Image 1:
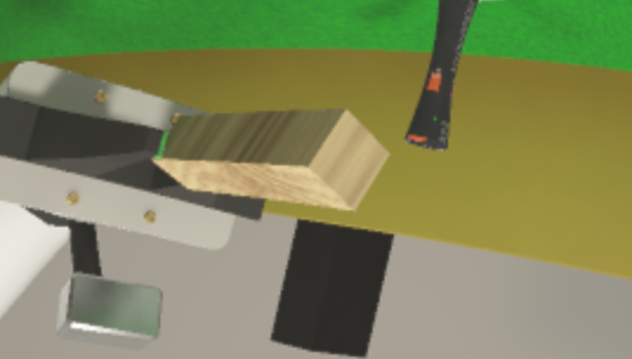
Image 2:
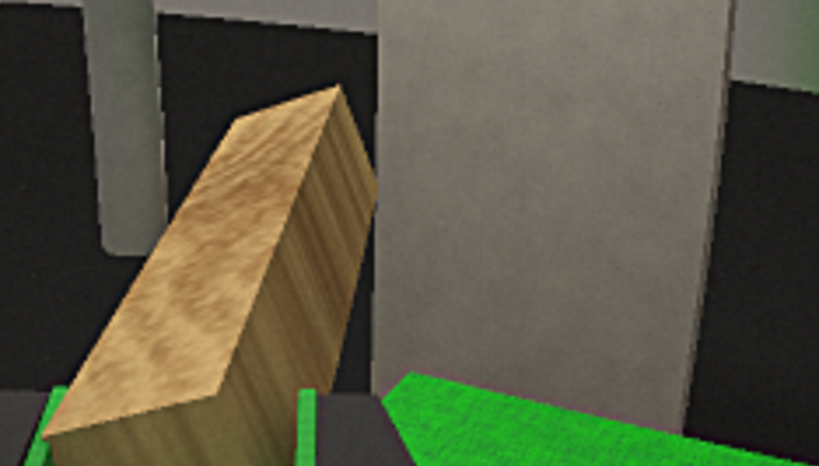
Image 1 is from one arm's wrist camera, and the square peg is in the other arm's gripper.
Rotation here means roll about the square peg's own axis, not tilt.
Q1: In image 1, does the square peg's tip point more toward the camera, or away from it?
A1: Toward
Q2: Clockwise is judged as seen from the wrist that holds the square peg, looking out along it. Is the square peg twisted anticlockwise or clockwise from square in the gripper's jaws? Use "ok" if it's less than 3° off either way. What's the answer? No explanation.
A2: Anticlockwise
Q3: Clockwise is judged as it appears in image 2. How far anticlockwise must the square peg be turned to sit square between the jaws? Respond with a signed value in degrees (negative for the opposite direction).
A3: -20
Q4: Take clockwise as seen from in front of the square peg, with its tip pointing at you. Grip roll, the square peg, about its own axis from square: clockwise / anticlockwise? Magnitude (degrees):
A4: Clockwise, 20°
